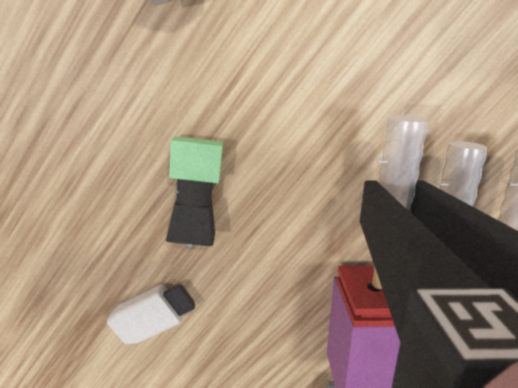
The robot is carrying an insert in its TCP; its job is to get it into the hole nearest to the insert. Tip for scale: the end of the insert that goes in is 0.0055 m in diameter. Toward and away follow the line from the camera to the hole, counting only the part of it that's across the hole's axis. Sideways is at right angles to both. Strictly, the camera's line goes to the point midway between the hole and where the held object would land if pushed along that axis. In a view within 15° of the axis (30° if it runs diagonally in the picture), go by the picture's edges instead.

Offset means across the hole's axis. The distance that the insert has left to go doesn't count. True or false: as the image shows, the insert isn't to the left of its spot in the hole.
True
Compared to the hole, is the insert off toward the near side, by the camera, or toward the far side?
Toward the near side, 5.3 mm.
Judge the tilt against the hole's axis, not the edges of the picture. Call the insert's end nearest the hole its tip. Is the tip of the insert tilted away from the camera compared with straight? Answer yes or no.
yes
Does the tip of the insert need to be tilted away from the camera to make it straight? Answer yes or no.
no
